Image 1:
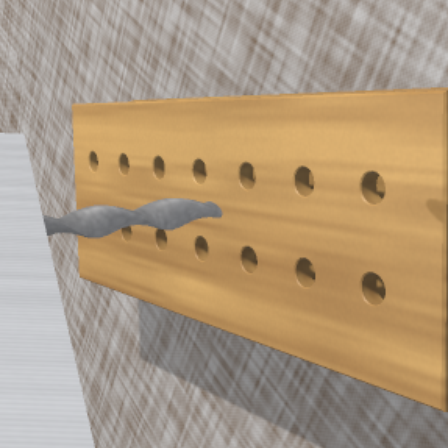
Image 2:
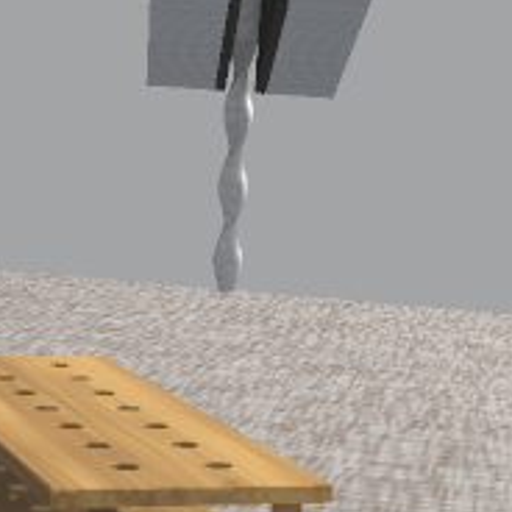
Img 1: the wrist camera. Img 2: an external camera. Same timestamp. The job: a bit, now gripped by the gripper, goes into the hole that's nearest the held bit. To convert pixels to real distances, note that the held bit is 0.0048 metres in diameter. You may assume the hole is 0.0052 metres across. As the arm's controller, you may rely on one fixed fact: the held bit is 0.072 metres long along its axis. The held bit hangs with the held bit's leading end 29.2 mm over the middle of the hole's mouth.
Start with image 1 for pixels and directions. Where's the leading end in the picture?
[213, 209]
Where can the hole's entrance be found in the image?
[371, 188]
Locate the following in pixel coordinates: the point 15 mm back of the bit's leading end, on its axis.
[123, 219]
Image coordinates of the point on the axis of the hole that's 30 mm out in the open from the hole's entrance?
[207, 205]
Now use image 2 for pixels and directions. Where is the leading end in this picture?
[225, 292]
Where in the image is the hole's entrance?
[216, 465]
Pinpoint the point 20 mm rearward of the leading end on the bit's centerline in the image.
[234, 169]
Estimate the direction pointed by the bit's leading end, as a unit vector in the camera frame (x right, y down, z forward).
[-0.07, 0.98, 0.18]
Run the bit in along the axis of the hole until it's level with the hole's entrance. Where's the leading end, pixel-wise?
[212, 465]
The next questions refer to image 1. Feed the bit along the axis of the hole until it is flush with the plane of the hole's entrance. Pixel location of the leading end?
[372, 192]
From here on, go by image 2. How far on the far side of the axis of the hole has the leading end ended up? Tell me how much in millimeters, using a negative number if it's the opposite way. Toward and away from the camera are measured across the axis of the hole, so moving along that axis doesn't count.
0
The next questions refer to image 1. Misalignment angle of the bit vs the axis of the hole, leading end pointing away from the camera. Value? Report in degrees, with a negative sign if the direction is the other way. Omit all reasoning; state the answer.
0.0
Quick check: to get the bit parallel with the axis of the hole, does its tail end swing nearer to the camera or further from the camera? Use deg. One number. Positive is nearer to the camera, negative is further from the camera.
0.0
